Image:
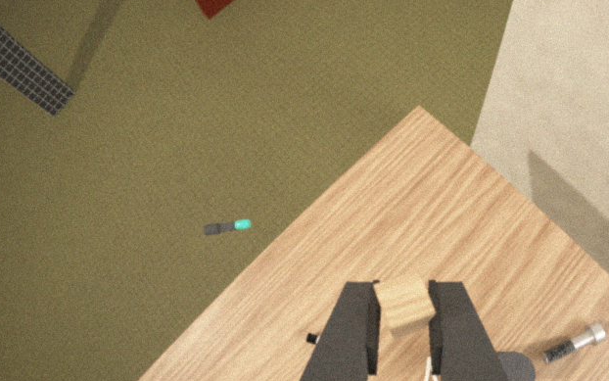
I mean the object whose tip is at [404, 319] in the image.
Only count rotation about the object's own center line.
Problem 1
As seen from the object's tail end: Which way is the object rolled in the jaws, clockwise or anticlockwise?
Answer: anticlockwise
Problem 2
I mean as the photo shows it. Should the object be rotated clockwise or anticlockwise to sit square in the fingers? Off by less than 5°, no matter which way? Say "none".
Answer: clockwise
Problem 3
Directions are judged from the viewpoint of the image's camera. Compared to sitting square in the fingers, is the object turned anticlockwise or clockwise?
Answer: anticlockwise
